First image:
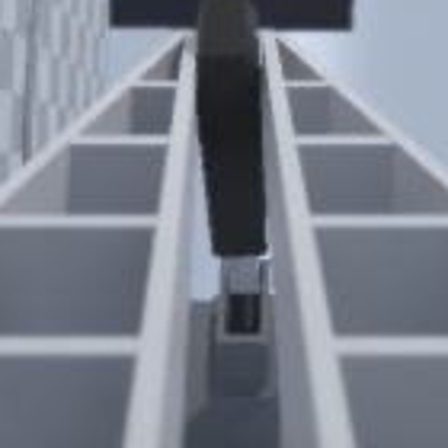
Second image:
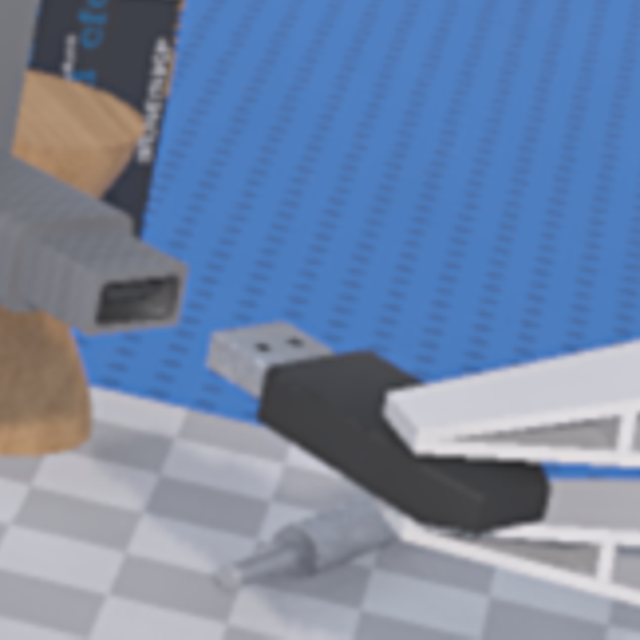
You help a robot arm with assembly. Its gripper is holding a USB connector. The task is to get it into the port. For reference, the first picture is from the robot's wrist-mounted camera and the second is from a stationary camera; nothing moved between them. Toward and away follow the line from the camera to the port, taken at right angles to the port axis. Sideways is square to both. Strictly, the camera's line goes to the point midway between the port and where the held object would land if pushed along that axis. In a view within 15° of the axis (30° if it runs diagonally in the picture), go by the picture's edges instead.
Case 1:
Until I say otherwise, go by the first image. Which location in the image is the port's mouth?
[244, 299]
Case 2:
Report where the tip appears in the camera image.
[243, 259]
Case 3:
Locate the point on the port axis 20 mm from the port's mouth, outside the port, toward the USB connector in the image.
[243, 221]
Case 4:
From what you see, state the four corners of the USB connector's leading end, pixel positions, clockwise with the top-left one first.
[228, 227], [258, 226], [260, 293], [228, 294]
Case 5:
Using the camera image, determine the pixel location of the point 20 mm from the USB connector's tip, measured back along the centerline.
[236, 170]
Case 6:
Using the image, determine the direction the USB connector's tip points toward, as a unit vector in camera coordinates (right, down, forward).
[0.06, 0.72, 0.69]
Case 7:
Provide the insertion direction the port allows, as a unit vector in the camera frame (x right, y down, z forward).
[0.02, 0.71, 0.70]
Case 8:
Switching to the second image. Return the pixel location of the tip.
[244, 342]
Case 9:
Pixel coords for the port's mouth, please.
[137, 300]
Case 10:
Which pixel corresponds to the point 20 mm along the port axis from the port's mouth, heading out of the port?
[246, 360]
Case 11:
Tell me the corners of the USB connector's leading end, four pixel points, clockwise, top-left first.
[211, 331], [284, 320], [278, 353], [204, 365]
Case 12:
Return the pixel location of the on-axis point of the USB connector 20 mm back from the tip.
[356, 411]
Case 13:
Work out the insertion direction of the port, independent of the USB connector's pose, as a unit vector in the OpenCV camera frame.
[-0.55, -0.26, 0.79]
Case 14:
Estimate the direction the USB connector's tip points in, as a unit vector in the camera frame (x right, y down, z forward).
[-0.53, -0.30, 0.79]
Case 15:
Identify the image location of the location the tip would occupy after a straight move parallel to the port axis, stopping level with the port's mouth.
[159, 296]
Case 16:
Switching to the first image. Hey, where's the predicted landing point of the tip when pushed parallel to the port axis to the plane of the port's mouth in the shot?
[244, 318]
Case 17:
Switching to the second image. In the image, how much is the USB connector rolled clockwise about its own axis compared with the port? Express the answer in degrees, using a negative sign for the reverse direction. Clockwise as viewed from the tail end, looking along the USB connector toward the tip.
-2.6
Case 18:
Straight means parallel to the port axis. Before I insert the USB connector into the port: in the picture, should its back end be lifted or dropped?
Lifted
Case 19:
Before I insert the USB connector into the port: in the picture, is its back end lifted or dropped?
Dropped
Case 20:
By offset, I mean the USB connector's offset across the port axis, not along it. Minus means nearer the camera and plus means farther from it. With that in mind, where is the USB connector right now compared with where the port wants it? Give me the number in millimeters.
+3.2 mm
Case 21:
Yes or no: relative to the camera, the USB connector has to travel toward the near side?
Yes
